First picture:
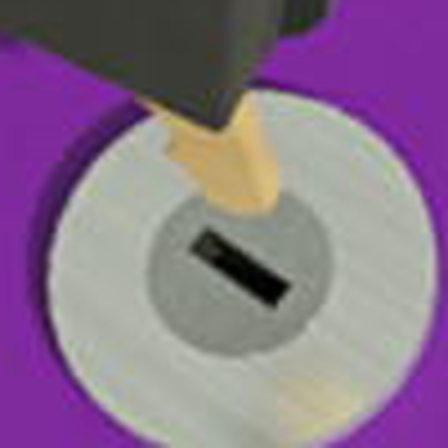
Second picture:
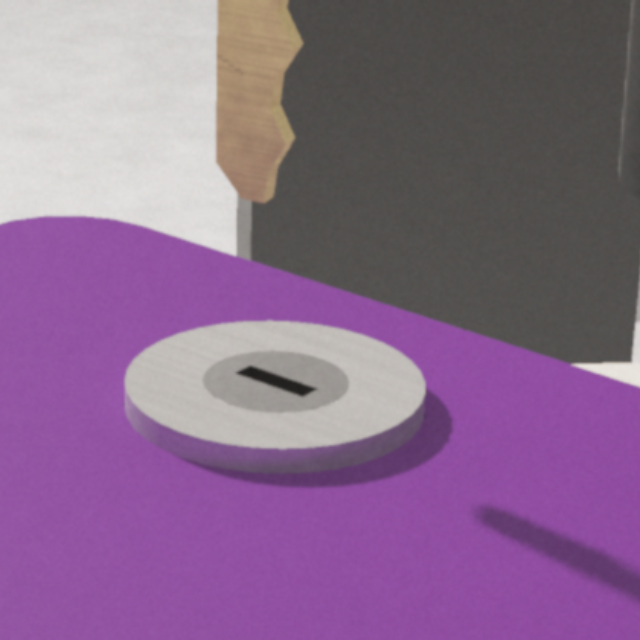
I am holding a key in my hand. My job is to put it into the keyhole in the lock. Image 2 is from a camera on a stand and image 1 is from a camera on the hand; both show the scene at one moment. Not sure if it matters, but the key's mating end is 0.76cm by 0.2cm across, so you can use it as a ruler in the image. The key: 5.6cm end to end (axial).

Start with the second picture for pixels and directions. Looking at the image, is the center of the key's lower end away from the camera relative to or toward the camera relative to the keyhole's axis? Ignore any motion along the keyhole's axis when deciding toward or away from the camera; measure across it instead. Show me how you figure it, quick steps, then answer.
The second picture: tip at [257, 197], keyhole at [276, 381]
The first picture: tip at [229, 195], keyhole at [239, 267]
Let g be the gap along the axis, d the offset away from the second picture's camera, and s the offset to the right in the second picture
s ≈ -2.1 mm
In the second picture it looks 16.6 mm out along the axis: 0.91 g + 0.42 d = 16.6
In the first picture it looks 4.5 mm out along the axis: 0.39 g - 0.85 d + 0.35 s = 4.5
Solving: g = 17.4 mm, d = 1.8 mm
=> away
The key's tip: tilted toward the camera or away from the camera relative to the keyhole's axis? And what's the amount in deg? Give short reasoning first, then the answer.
If it were straight, the key would be seen about 69° from end-on
It's seen about 69° from end-on
Its top leans 69 - 69 = 0°
=> 0°
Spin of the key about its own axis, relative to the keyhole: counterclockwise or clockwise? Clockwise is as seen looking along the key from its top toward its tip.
counterclockwise
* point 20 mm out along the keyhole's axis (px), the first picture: [192, 155]
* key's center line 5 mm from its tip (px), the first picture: [217, 164]
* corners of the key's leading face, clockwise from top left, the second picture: [241, 198], [250, 191], [273, 196], [263, 203]
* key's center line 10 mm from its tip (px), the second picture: [259, 92]
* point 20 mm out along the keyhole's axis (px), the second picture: [281, 179]
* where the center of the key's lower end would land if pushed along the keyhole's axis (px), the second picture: [253, 372]
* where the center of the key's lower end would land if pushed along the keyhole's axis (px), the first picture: [268, 290]
